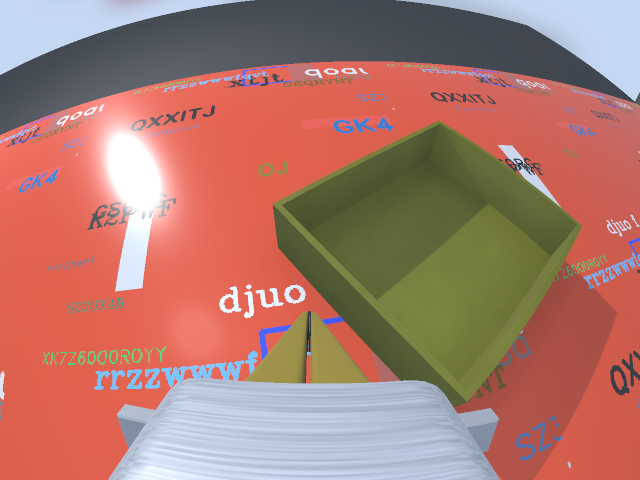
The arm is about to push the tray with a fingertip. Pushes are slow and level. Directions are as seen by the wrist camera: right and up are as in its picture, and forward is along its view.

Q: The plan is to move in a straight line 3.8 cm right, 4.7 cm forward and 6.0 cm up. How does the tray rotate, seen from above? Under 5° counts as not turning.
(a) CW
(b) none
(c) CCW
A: a
